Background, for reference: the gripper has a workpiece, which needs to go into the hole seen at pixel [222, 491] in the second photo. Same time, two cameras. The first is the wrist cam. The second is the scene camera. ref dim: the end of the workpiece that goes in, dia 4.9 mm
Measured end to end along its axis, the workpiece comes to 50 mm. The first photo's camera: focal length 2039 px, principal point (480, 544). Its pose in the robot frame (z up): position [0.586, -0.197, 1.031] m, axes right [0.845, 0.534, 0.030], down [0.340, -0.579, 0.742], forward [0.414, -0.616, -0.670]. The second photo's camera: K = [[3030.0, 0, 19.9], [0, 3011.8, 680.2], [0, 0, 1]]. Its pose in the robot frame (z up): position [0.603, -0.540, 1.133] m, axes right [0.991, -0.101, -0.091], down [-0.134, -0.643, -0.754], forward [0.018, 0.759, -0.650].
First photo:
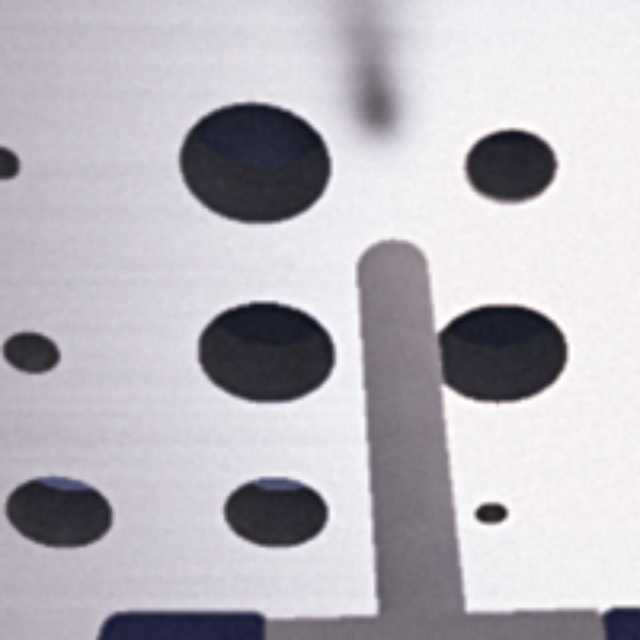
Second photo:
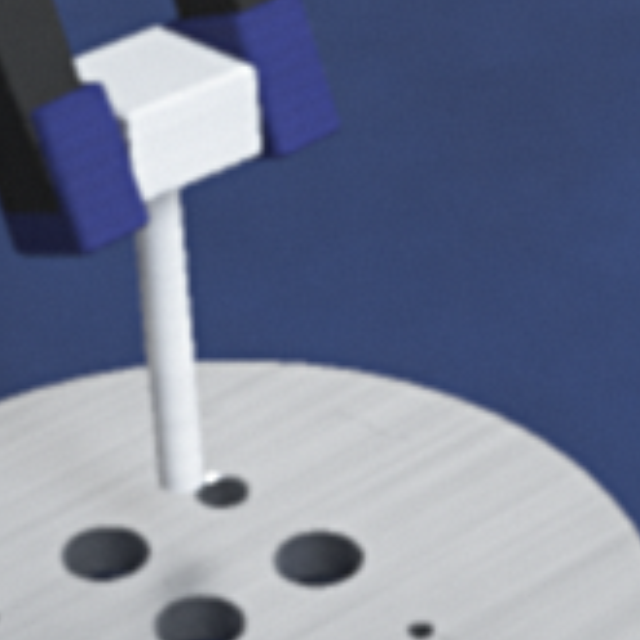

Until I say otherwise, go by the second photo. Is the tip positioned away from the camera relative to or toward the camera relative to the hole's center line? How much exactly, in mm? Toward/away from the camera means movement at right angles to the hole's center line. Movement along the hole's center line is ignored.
toward, 7.0 mm
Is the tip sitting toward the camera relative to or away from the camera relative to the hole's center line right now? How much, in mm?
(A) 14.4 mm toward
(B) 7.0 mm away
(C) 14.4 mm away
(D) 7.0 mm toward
D
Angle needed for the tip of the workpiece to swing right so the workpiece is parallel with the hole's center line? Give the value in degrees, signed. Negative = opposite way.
-1
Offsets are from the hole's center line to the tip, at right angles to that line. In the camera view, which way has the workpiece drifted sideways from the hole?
To the left
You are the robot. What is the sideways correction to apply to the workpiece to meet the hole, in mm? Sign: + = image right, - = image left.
+4.6 mm
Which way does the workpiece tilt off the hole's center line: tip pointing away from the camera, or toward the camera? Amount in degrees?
toward, 6 degrees
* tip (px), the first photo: (392, 269)
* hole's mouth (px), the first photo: (510, 167)
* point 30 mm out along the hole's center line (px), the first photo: (531, 494)
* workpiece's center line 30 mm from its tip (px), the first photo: (419, 587)
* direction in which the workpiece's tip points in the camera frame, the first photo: [-0.08, -0.67, 0.73]
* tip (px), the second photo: (180, 481)
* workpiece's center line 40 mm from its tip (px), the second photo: (151, 154)
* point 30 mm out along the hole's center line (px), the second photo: (209, 272)
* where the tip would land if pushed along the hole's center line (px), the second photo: (184, 531)
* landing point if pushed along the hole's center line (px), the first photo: (392, 200)
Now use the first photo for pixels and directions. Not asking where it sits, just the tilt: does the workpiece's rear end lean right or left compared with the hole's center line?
right
